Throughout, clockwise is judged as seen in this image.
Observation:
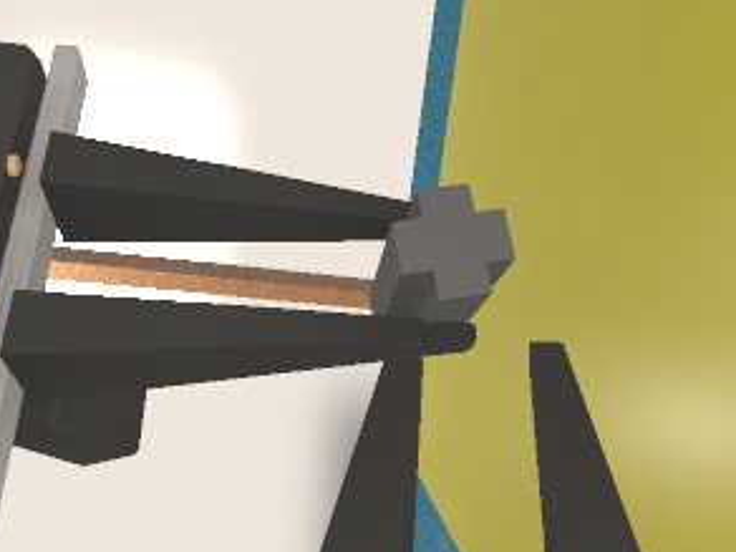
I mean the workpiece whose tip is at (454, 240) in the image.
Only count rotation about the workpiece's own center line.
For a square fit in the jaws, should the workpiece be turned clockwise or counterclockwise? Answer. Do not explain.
Clockwise
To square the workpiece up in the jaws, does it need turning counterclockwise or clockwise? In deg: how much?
Clockwise, 10 degrees
